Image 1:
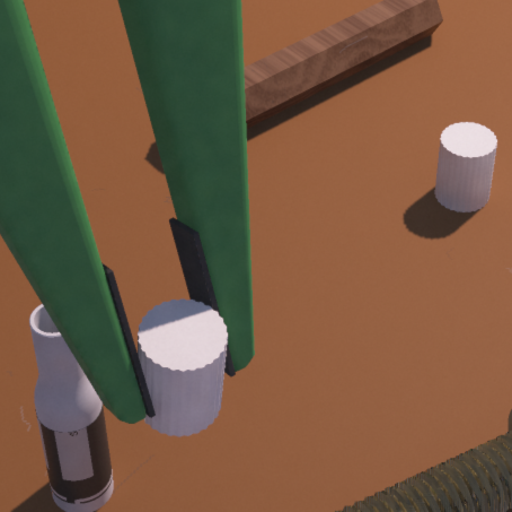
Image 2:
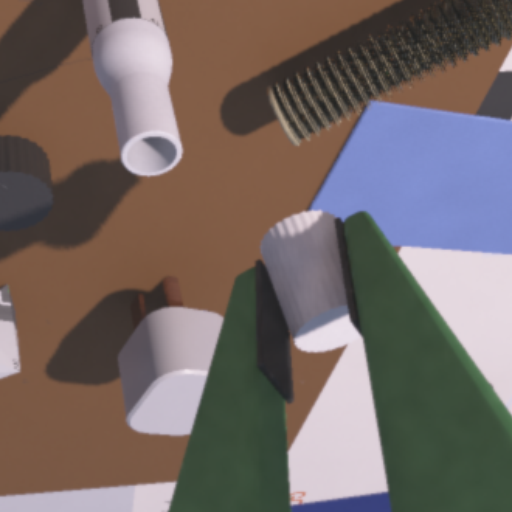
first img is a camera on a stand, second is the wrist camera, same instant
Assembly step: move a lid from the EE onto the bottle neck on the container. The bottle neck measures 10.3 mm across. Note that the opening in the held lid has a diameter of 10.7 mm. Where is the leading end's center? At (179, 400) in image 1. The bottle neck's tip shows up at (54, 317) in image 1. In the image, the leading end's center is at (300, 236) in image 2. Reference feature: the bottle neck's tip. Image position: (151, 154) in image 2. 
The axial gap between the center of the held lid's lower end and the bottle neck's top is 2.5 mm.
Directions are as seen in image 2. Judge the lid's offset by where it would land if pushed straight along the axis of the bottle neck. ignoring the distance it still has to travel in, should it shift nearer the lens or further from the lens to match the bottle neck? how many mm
nearer the lens, 29 mm
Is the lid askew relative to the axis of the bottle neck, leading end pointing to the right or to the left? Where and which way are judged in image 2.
left
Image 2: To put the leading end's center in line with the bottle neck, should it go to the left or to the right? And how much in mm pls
left, 22 mm
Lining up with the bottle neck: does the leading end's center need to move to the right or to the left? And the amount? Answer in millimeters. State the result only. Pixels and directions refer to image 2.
left, 22 mm
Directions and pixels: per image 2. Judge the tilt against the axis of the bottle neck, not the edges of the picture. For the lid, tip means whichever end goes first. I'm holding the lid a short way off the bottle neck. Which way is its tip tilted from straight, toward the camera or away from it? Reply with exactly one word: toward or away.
toward
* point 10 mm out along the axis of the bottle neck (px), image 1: (48, 283)
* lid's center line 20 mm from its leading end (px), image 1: (182, 335)
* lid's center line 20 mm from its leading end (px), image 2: (335, 325)
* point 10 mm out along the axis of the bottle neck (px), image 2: (160, 198)
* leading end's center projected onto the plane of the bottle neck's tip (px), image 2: (296, 227)
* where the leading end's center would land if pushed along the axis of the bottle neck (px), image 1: (179, 409)
